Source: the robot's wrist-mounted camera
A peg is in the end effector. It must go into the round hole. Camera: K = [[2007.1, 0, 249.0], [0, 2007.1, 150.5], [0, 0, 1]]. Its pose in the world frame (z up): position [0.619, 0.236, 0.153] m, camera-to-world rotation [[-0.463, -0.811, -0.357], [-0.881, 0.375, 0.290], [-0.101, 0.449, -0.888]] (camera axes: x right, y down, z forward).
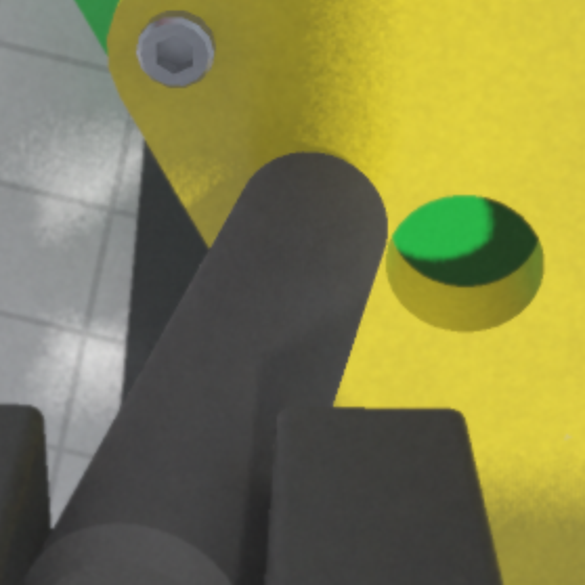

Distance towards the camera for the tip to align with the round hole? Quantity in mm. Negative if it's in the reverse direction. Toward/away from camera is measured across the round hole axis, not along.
-4.9
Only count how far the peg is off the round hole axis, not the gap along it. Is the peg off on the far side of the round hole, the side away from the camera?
No
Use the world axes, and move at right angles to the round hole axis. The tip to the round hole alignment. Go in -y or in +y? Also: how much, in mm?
6.8 mm -y
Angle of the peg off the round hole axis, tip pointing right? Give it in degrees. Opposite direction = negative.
+5
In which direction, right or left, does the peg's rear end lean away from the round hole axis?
Left
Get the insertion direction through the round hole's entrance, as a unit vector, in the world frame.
[0.00, 0.00, -1.00]
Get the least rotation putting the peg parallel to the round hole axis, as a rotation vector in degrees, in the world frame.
[0, -10, 0]
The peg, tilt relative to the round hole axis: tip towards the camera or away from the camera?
Away
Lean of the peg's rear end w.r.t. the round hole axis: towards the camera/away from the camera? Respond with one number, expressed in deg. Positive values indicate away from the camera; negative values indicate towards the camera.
-8
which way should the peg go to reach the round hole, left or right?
right
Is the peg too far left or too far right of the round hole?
left
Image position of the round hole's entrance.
[464, 264]
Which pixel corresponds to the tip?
[314, 218]
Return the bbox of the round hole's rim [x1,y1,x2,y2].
[385, 194, 544, 332]
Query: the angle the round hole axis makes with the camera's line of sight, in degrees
30
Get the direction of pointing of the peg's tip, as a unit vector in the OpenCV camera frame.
[0.18, -0.31, 0.93]
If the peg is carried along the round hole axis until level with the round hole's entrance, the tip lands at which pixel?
[318, 191]
